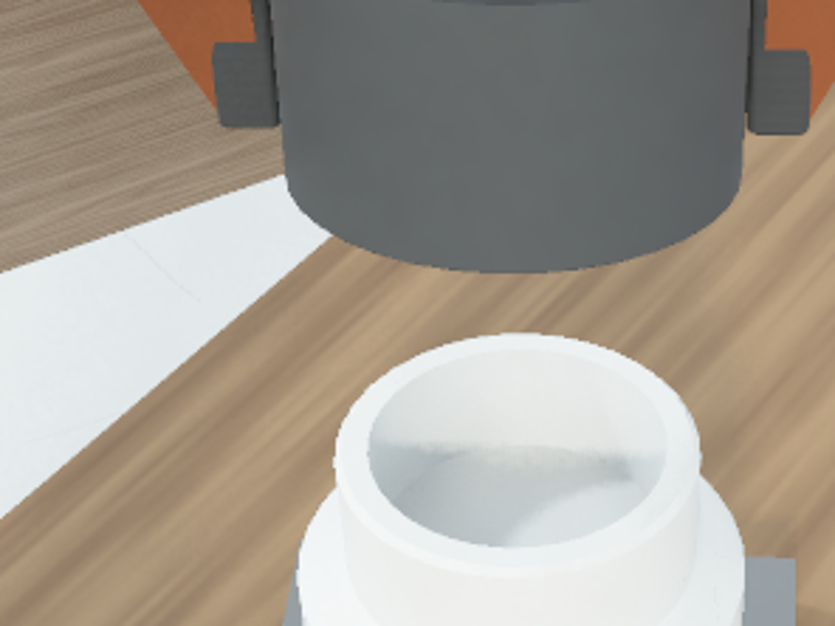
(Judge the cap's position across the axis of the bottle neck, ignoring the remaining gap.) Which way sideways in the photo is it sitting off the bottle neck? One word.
right

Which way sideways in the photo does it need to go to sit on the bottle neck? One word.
left

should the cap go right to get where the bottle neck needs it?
no

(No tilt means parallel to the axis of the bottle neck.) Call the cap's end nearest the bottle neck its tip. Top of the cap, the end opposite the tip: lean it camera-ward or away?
Camera-ward

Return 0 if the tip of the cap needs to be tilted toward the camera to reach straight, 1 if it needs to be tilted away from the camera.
1

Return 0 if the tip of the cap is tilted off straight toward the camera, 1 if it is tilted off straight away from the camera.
0
